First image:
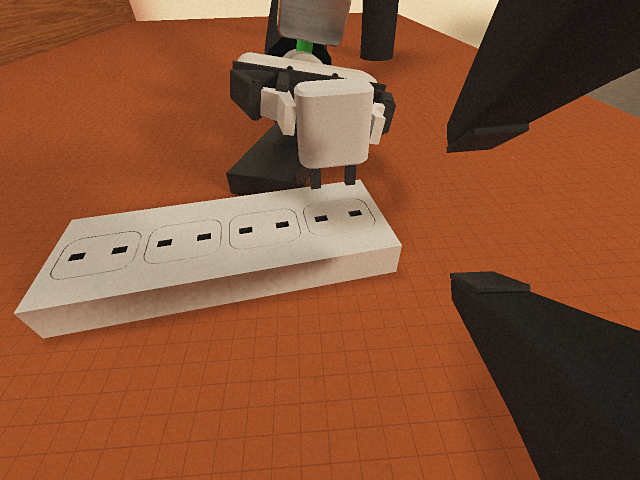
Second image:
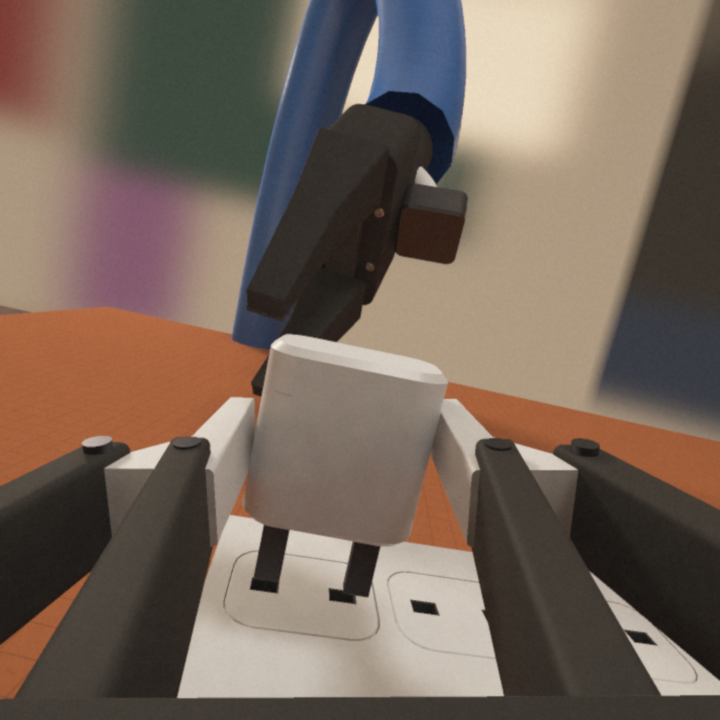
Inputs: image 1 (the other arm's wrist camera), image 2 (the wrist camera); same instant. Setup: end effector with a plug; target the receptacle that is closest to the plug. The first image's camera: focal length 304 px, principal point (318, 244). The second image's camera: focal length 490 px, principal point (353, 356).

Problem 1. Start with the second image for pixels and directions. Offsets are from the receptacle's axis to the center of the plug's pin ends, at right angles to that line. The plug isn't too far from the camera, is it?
No, it isn't.
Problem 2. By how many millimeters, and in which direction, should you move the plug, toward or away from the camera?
15.0 mm away from the camera
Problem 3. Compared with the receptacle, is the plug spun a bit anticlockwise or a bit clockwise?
clockwise
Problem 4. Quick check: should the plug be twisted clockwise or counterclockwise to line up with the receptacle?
counterclockwise
